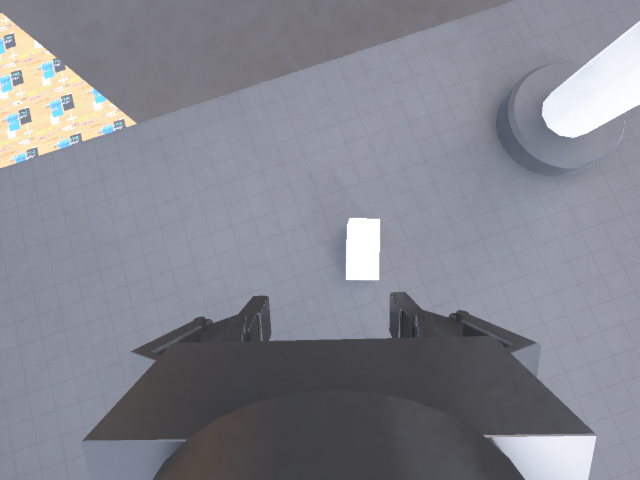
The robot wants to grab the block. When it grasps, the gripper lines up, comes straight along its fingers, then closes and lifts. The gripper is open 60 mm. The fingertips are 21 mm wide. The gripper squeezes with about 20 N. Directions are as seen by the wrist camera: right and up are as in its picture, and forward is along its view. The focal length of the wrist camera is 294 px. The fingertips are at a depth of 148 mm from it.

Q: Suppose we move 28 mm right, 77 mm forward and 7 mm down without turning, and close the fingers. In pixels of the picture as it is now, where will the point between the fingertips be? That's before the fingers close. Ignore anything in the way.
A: (362, 297)

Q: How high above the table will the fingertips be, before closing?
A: 9 mm

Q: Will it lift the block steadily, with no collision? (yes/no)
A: no
